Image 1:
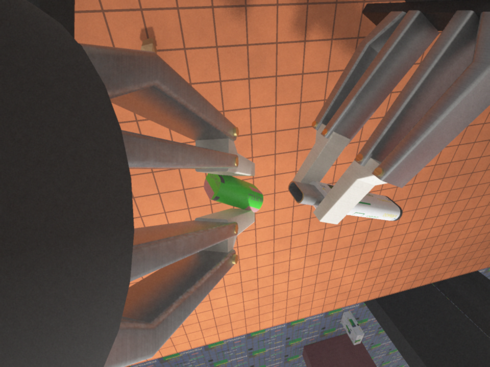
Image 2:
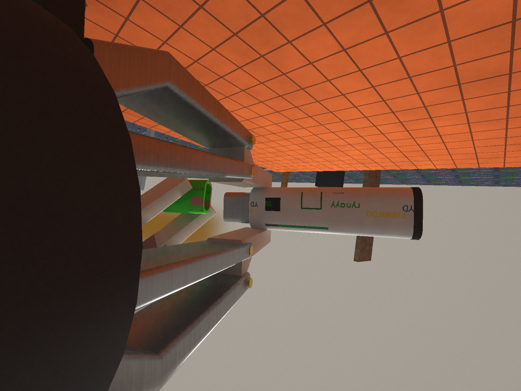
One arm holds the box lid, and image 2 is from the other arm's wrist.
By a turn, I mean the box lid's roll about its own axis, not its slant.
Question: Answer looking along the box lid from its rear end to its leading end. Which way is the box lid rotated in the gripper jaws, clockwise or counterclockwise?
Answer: Clockwise
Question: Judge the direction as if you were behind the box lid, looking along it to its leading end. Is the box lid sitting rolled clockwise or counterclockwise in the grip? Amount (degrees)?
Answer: Clockwise, 27 deg
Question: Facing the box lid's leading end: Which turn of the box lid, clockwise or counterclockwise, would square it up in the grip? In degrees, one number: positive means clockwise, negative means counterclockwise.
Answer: 27
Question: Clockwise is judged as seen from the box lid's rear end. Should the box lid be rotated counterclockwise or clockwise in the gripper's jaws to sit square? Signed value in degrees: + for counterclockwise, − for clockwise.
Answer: 27
